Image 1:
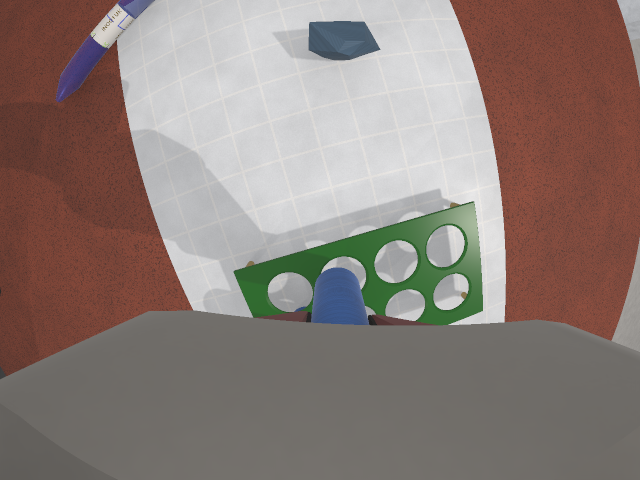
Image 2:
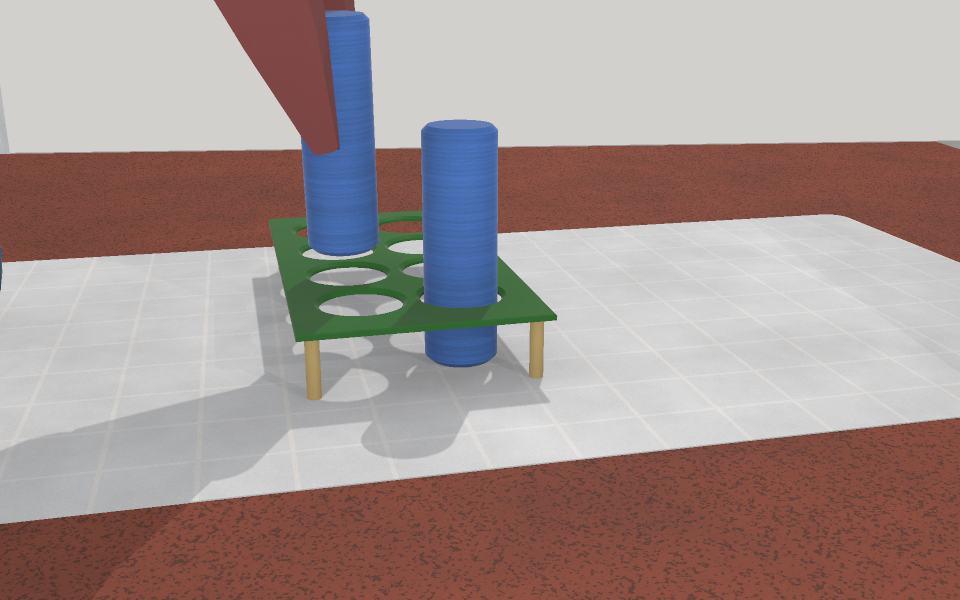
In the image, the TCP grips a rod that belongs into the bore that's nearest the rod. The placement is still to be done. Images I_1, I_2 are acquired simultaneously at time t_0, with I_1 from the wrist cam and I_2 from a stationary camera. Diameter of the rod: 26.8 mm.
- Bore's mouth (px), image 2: (348, 273)
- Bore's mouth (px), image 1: (343, 279)
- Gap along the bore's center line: 11.9 mm
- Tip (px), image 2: (344, 246)
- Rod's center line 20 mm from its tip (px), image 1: (338, 302)
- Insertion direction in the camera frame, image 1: [-0.05, -0.28, 0.96]
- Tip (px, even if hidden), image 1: (337, 286)
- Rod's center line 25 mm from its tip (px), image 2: (340, 182)
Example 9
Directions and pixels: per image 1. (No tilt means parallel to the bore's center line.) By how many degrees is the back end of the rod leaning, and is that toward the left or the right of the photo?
2.9°, toward the left.
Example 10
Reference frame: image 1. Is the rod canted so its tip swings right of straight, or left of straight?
Right
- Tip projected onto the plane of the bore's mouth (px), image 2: (345, 276)
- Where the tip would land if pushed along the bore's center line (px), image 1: (335, 279)
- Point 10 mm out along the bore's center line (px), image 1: (345, 285)
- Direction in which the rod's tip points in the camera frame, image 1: [0.00, -0.27, 0.96]
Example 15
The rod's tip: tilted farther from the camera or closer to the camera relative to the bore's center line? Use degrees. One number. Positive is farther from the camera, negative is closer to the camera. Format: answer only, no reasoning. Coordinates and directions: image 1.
+1.0
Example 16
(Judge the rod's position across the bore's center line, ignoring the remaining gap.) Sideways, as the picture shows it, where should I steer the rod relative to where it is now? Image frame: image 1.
Further right
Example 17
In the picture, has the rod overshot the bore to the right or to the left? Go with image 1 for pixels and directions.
It has overshot to the left.
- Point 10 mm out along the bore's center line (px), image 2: (347, 248)
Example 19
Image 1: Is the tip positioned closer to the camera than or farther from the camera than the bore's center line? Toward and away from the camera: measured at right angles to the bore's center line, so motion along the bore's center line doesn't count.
Closer
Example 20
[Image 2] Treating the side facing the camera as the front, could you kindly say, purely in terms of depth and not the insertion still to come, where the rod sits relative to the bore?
In front of it
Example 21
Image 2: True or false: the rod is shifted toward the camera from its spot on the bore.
True
